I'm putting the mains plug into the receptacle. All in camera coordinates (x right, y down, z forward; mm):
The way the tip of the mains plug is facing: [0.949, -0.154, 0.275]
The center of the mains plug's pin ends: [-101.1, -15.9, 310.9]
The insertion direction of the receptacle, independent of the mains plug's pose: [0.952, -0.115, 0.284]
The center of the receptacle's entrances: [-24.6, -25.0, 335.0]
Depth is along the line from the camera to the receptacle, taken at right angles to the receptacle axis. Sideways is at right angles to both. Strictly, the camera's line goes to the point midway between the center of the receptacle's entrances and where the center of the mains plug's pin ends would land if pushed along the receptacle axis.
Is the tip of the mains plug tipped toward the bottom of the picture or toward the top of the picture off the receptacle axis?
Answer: up
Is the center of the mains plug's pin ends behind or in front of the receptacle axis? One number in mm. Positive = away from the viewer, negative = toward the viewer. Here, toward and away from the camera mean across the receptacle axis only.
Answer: -1.2
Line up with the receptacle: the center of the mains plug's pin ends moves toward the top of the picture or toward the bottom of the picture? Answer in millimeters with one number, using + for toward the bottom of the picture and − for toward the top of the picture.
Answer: 0.3
